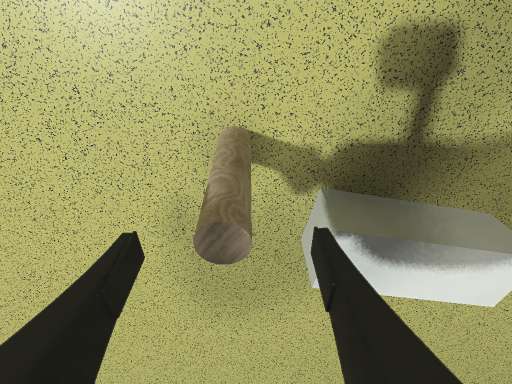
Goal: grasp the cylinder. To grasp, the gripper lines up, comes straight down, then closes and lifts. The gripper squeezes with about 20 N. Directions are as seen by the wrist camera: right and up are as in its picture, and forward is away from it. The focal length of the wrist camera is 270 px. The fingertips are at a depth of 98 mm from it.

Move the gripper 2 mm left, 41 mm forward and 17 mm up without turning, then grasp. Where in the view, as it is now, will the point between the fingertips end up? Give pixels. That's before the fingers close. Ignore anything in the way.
(232, 194)

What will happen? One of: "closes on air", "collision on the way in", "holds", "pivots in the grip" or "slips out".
holds

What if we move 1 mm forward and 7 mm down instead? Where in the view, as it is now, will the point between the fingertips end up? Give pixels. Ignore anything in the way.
(227, 260)

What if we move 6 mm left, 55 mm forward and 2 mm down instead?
(227, 228)
